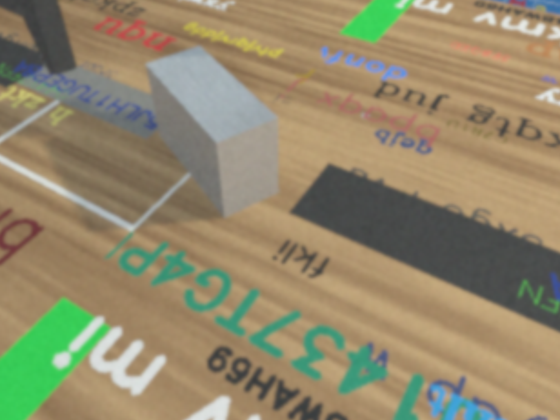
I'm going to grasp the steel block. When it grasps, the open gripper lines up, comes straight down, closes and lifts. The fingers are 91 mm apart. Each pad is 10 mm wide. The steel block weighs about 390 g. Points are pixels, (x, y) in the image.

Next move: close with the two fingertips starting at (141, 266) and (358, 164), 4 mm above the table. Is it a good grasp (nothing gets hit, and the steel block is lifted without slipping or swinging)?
No
